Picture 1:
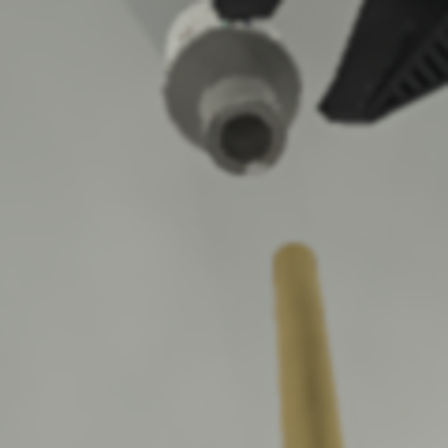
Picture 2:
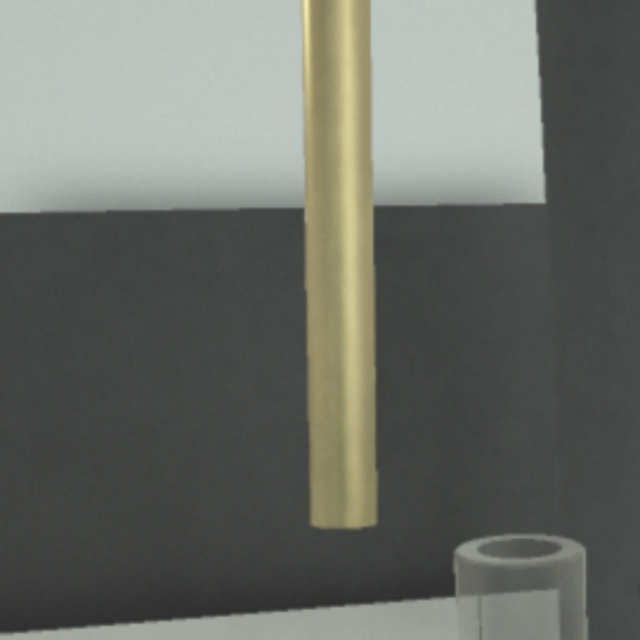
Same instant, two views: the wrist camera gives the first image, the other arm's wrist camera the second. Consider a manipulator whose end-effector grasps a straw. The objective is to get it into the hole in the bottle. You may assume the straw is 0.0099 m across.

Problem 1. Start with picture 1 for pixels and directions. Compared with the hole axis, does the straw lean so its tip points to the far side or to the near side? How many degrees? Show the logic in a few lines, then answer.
If it were straight, the straw would be seen about 20° from end-on
It's seen about 21° from end-on
Its rear end leans 21 - 20 = 1° to the far side, so its tip points to the near side
Answer: Near side, 1°
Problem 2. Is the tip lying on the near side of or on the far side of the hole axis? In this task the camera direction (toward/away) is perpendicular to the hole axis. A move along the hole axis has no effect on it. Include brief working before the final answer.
Picture 1: tip at (294, 262), hole at (246, 138)
Picture 2: tip at (343, 523), hole at (519, 548)
Let g be the gap along the axis, d the offset away from picture 1's camera, and s the offset to the right in picture 1
s ≈ 2.4 mm
In picture 1 it looks 29.7 mm out along the axis: 0.23 g + 0.97 d - 0.02 s = 29.7
In picture 2 it looks 4.3 mm out along the axis: 0.97 g + 0.13 d - 0.19 s = 4.3
Solving: g = 0.8 mm, d = 30.5 mm
Answer: Far side
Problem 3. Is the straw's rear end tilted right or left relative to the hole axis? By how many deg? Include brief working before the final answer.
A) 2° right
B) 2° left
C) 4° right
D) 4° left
Tip at (294, 262)
50 mm back along its center line: (304, 361)
If it were straight, that would be at (321, 353)
The difference has a component of 18.8 px left
At about 5.5 px/mm, that's 18.8 / 5.5 = 3.4 mm
Its rear end leans asin(3.4 / 50) = 4° that way, so its tip points right
Answer: D
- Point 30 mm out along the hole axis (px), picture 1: (255, 172)
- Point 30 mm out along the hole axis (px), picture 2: (513, 319)
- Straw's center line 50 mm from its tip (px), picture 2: (338, 182)
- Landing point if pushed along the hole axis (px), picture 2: (344, 527)
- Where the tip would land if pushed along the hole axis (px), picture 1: (294, 261)
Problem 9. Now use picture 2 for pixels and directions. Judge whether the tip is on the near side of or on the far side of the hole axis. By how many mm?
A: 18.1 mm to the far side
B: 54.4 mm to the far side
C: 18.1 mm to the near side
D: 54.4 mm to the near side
A
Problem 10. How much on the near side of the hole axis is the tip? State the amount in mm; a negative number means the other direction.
-18.1
